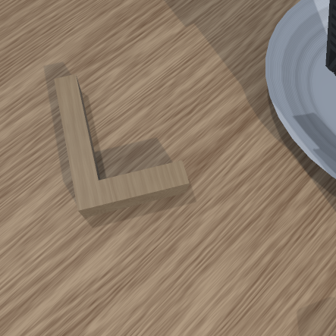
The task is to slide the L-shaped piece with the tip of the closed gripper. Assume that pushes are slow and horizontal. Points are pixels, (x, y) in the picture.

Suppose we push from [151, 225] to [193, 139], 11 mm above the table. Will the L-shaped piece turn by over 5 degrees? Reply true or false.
true
